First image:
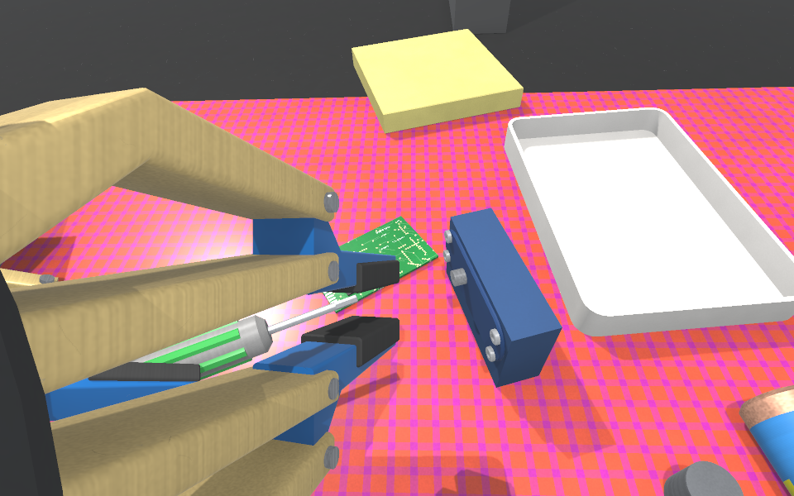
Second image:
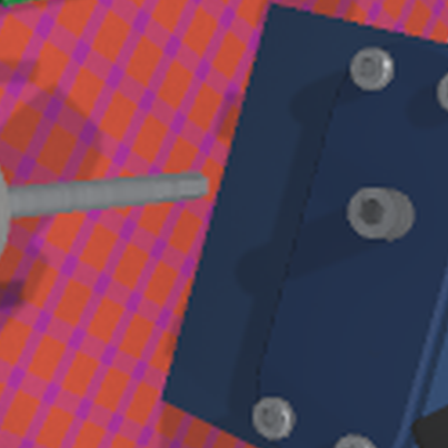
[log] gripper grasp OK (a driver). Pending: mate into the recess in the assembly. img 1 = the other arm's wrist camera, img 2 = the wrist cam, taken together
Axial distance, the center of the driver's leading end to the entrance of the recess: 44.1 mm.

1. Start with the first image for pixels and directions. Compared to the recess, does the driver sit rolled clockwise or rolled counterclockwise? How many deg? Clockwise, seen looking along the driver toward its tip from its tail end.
Can't tell exactly from this view: probably between 2° clockwise and 34° counterclockwise. I'd look again from closer, or from another side.

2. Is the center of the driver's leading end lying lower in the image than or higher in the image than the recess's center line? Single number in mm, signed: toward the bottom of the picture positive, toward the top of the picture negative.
-1

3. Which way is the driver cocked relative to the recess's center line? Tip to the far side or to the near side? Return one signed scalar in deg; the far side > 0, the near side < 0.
4

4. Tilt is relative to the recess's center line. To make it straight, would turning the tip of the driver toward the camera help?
Yes

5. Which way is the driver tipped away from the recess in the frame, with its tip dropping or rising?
rising

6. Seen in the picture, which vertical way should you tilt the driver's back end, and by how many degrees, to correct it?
Up, 7°
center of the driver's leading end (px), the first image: x=356, y=298
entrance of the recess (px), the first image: x=453, y=278
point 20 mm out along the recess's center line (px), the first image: x=410, y=288
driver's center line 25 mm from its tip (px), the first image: x=301, y=318
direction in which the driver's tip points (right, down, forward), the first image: [0.92, -0.32, 0.22]
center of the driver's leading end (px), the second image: x=199, y=185
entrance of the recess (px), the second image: x=371, y=212
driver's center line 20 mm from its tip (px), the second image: x=92, y=194
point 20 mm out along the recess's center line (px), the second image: x=295, y=202
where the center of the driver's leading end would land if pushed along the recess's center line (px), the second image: x=380, y=208
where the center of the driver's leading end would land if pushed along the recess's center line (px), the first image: x=452, y=275

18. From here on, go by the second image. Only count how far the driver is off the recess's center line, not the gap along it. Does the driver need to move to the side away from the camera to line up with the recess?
Yes
